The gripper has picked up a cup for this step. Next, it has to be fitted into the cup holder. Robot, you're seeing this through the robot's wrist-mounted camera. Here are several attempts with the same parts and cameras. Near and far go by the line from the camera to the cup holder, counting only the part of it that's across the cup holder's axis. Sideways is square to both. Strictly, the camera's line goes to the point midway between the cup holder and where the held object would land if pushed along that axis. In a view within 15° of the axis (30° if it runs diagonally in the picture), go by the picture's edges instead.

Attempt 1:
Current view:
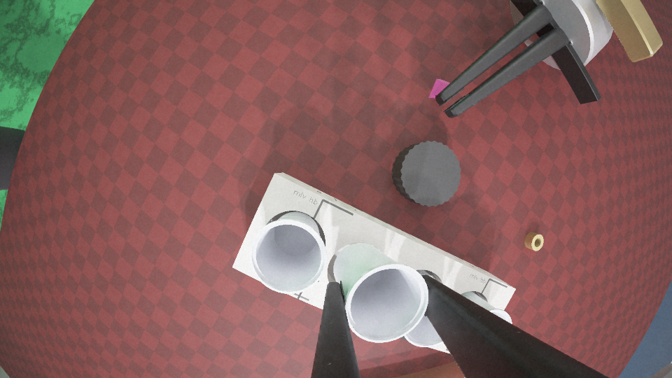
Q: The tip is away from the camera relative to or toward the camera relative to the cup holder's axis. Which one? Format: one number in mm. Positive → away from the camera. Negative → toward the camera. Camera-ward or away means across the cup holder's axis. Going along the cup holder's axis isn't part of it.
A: -3.8
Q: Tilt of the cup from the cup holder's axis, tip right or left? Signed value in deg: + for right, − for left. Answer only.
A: -6.2
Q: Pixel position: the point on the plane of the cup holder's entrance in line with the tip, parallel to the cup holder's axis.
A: (358, 265)

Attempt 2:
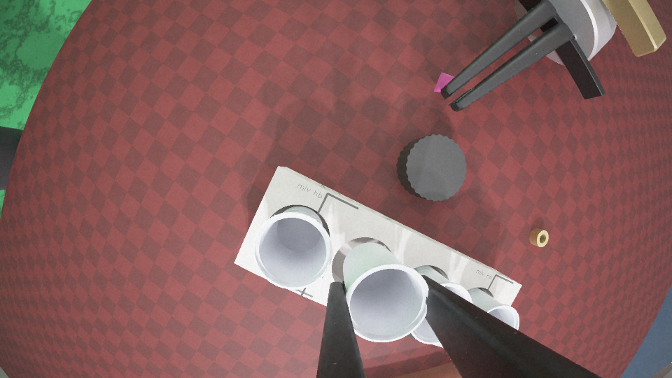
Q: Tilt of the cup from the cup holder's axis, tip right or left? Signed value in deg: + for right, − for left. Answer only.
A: 0.0
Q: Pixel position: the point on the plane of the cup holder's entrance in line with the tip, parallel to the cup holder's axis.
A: (368, 267)

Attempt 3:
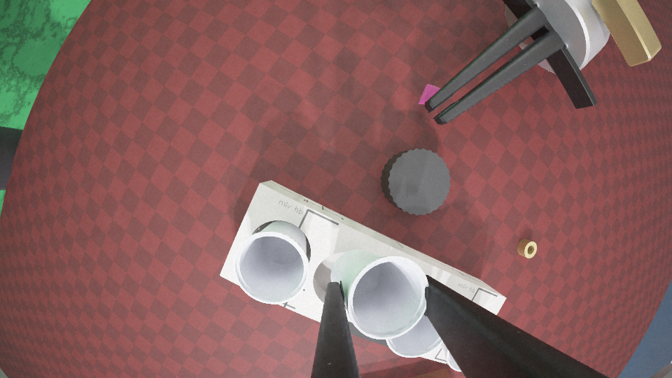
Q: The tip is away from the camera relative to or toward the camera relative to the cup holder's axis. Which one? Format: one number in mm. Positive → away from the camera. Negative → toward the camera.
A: -3.3
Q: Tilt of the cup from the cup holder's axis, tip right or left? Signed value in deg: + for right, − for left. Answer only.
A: -11.2
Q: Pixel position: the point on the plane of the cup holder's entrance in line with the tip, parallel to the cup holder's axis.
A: (355, 273)
